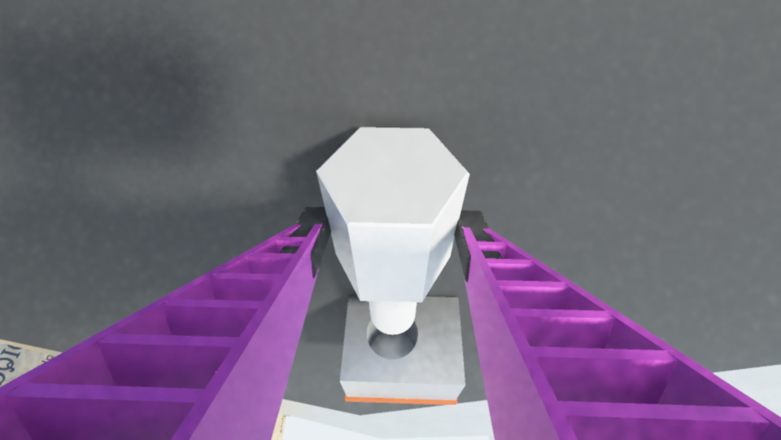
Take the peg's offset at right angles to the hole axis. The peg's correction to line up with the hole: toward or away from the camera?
Toward
